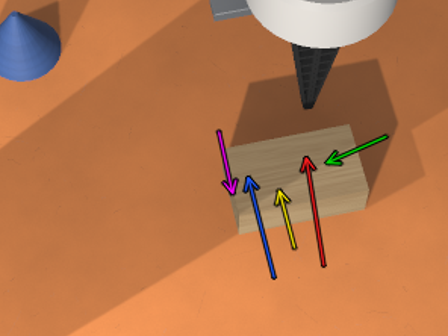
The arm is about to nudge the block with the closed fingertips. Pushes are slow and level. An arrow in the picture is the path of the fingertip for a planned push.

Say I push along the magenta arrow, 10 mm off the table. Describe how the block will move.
It slides, and turns counterclockwise by about 25° (seen from above).
